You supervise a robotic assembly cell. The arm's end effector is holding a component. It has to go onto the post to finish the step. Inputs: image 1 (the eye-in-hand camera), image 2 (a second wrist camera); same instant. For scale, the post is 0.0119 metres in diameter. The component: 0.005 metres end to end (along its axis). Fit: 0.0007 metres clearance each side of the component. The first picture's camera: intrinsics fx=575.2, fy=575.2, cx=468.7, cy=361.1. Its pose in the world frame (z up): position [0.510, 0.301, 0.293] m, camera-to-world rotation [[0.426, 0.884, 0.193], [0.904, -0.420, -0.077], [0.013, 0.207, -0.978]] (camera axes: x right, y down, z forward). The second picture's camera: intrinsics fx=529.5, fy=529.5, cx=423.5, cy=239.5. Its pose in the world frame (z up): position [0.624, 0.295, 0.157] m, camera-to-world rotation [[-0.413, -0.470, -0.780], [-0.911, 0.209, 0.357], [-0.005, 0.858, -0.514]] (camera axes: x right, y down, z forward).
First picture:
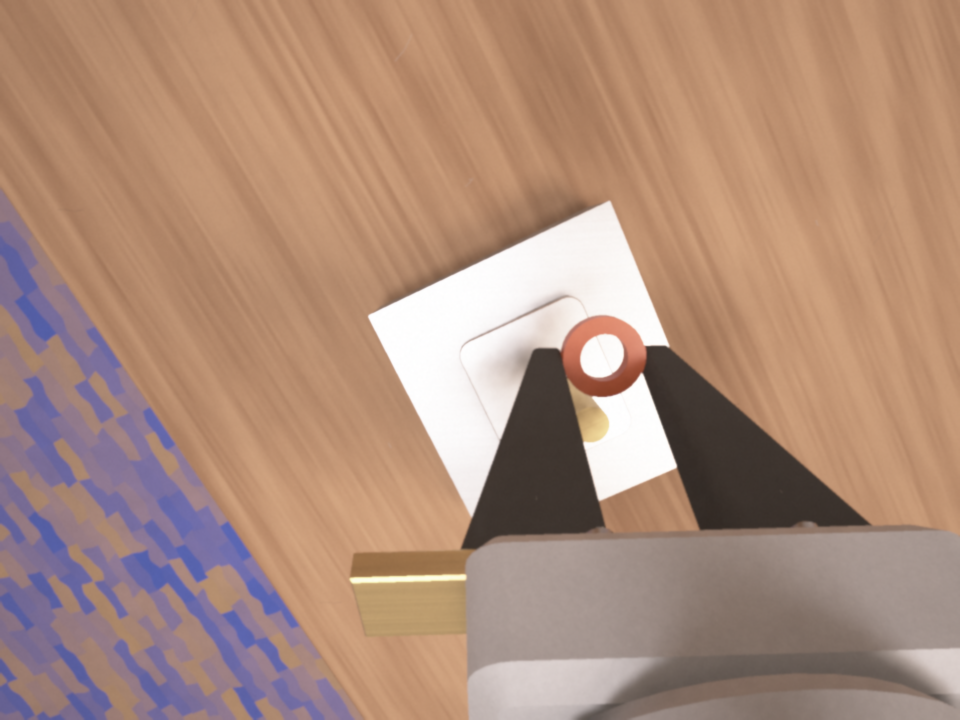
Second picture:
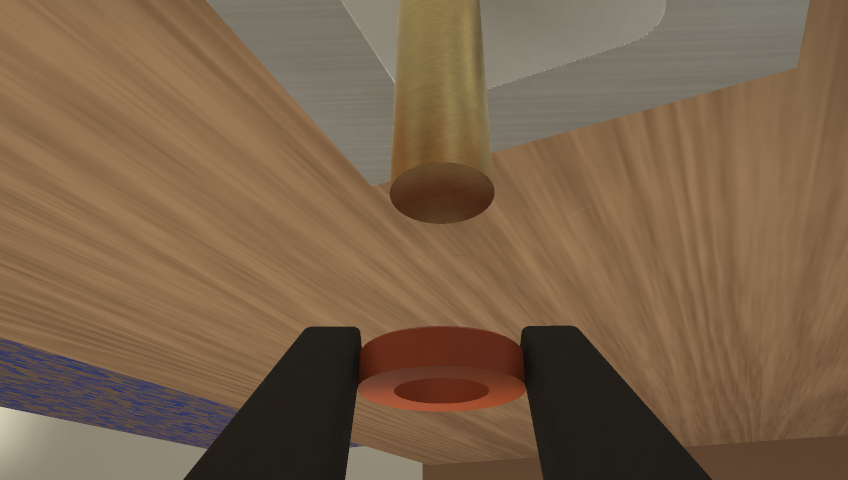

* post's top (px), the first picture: (591, 425)
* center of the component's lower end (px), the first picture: (600, 354)
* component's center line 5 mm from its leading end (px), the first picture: (604, 357)
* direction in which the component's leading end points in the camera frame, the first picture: [-0.01, -0.21, 0.98]
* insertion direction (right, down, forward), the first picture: [-0.01, -0.21, 0.98]
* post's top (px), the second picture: (442, 195)
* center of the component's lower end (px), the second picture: (441, 355)
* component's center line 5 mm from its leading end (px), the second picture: (441, 390)
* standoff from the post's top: 10 mm
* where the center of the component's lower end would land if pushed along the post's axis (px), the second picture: (440, 290)
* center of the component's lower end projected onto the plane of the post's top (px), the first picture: (592, 347)

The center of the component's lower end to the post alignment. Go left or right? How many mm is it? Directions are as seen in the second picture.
0 mm

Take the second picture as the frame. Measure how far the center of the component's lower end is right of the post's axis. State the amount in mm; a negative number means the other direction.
0

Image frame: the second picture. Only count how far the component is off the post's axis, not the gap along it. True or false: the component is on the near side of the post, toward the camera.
False

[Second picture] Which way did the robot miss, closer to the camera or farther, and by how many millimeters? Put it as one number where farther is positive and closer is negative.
+25 mm

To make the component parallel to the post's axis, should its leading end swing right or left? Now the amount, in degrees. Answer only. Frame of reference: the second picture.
0 deg
